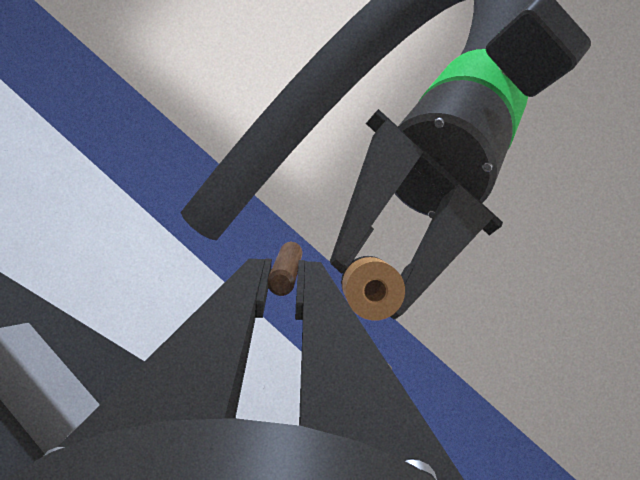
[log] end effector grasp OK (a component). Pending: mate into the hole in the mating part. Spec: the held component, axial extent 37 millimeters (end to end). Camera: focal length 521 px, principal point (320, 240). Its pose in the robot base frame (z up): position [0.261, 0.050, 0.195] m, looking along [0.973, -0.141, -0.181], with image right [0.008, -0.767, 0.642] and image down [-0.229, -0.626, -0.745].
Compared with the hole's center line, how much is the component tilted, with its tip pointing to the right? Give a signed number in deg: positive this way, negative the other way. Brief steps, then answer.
Tip at (291, 251)
30 mm back along its center line: (283, 276)
If it were straight, that would be at (289, 260)
The difference has a component of 6.1 px to the left
At about 3.46 px/mm, that's 6.1 / 3.46 = 1.8 mm
Its rear end leans asin(1.8 / 30) = 3° that way, so its tip points to the right
Answer: 3
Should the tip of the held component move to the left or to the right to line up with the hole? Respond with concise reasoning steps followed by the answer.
Tip at (291, 251), hole at (375, 291)
Gap along the axis ≈ 5.6 mm
Pushed straight in, it lands at (291, 250)
Its miss has a component of 83.7 px to the left
Scale that way ≈ 2.78 px/mm
Offset = 83.7 / 2.78 = 30.1 mm
Answer: Right
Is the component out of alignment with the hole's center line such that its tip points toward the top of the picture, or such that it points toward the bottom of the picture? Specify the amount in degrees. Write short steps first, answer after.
Tip at (291, 251)
30 mm back along its center line: (283, 276)
If it were straight, that would be at (289, 260)
The difference has a component of 16.4 px toward the bottom of the picture
At about 3.44 px/mm, that's 16.4 / 3.44 = 4.8 mm
Its rear end leans asin(4.8 / 30) = 9° that way, so its tip points toward the top of the picture
Answer: 9° up
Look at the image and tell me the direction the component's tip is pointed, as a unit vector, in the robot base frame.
[1.00, -0.02, 0.00]
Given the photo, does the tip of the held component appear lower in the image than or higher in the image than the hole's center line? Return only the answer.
Higher
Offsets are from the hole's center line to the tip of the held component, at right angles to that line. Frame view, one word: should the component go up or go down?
down
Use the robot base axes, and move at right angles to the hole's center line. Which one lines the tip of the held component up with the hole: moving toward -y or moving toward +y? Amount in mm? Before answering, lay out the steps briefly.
Move to the right ≈ 30.1 mm, along [0.04, -0.77, 0.64]
Move toward the bottom of the picture ≈ 14.7 mm, along [-0.17, -0.63, -0.75]
y: 30.1 × -0.77 + 14.7 × -0.63 = -32.4 mm
Answer: 32.4 mm -y
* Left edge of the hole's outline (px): (364, 291)
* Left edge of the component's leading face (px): (283, 251)
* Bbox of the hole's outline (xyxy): [364, 280, 386, 302]
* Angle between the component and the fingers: 7°
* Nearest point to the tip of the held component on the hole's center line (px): (377, 293)
